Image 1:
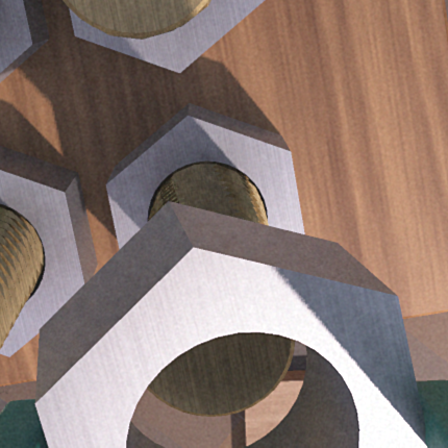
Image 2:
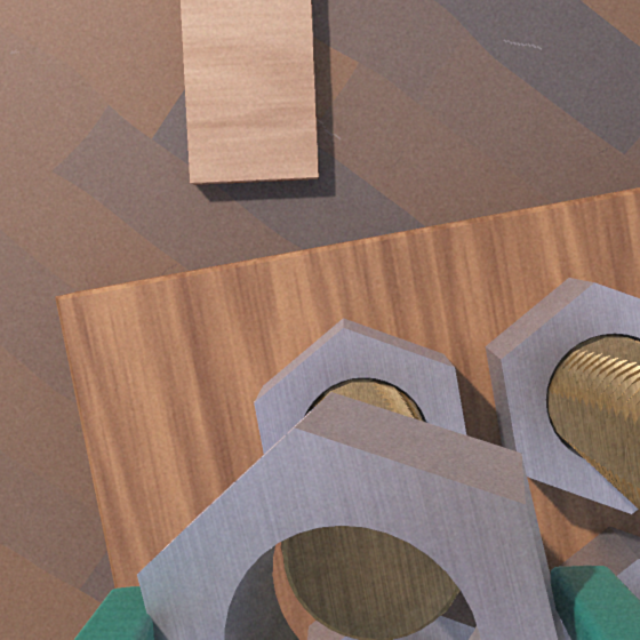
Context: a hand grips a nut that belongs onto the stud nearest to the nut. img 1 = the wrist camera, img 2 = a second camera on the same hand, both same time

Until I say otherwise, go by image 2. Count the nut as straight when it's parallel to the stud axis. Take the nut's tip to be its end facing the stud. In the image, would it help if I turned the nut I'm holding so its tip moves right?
No

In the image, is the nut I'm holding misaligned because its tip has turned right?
Yes

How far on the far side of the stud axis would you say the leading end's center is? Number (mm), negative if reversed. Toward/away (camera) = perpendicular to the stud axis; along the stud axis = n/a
0.0
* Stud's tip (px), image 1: [210, 340]
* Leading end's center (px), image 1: [211, 364]
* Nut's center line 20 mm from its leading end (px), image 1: [244, 443]
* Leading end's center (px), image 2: [377, 576]
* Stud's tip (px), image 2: [374, 553]
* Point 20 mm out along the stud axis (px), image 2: [381, 618]
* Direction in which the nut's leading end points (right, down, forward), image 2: [0.21, -0.09, 0.97]
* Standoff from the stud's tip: 7.9 mm
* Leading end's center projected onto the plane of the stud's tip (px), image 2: [374, 553]
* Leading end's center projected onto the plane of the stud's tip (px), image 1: [210, 340]
